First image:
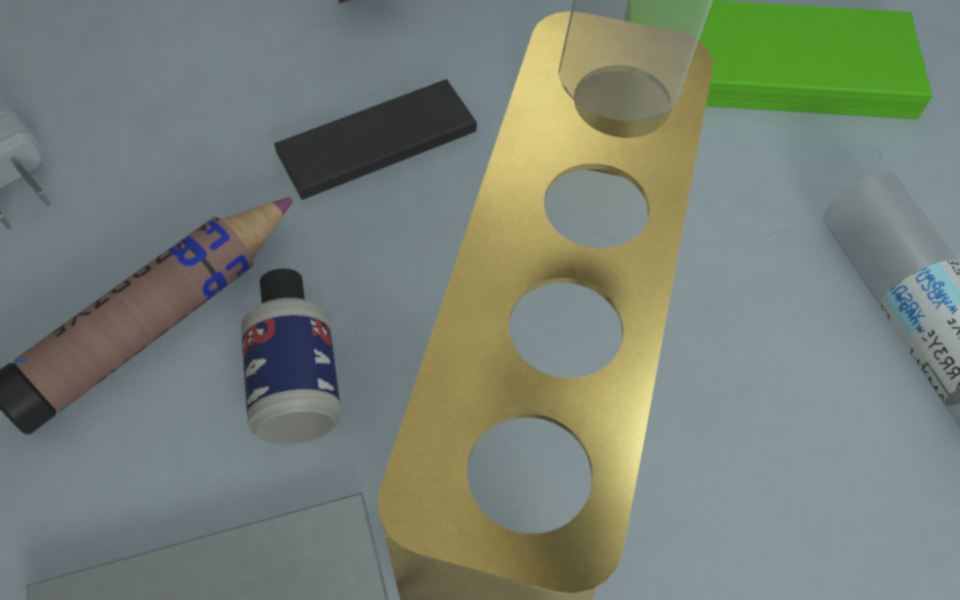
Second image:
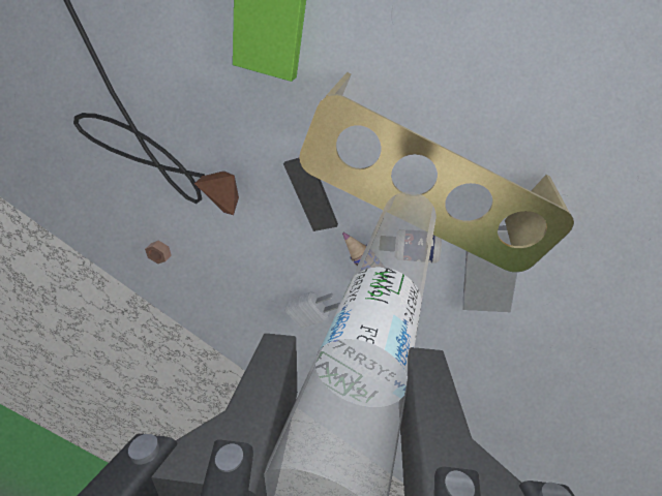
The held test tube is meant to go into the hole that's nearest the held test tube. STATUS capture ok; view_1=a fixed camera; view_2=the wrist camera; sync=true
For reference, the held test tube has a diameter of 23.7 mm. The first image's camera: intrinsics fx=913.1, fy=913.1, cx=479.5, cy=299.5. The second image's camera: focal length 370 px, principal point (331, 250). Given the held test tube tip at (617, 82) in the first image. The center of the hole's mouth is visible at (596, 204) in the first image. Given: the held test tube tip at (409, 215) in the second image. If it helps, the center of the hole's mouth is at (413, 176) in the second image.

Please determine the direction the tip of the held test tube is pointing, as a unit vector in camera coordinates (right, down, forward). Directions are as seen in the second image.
[0.30, -0.50, 0.81]
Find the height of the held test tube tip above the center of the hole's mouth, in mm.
39 mm
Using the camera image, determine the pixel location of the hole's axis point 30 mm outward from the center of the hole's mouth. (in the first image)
(615, 114)
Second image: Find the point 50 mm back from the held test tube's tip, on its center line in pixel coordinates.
(390, 276)
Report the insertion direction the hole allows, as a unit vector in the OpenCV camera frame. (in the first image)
[-0.02, 0.52, 0.86]
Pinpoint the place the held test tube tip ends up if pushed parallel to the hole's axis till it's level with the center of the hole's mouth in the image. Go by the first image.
(592, 205)
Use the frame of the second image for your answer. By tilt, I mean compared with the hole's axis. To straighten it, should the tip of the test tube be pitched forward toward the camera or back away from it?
The tip should be pitched forward toward the camera.
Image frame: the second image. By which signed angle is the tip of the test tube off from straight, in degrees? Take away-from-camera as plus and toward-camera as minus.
+6°
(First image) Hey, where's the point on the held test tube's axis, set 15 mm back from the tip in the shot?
(636, 17)
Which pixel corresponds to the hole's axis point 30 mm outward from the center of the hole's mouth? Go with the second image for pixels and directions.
(410, 203)
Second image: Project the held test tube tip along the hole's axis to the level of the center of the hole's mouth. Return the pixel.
(413, 177)
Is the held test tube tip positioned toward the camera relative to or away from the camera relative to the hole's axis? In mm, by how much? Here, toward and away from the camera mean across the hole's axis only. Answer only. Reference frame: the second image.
Away, 1 mm
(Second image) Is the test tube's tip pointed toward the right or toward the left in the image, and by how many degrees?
Toward the right, 4°
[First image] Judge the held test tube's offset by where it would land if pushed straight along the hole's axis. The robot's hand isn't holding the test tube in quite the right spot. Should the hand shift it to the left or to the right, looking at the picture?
It should shift it to the right.
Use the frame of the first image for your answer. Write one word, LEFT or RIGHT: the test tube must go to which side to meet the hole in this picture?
RIGHT
